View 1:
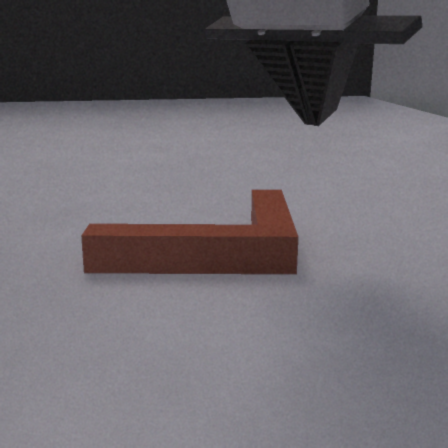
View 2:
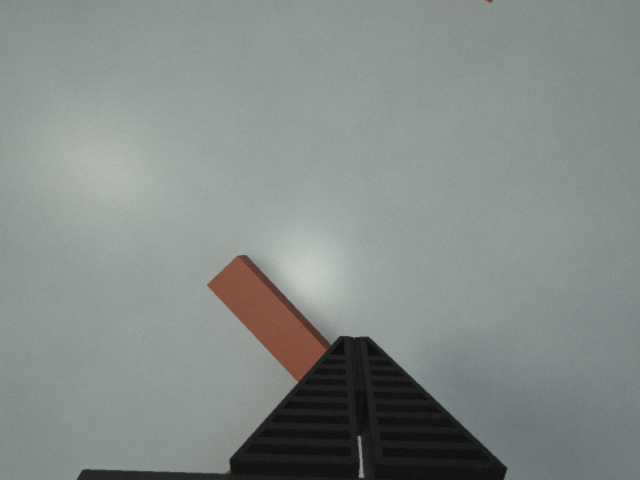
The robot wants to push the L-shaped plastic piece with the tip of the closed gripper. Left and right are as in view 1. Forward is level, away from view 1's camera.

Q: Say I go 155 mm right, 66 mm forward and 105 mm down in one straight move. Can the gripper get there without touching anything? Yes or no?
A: No
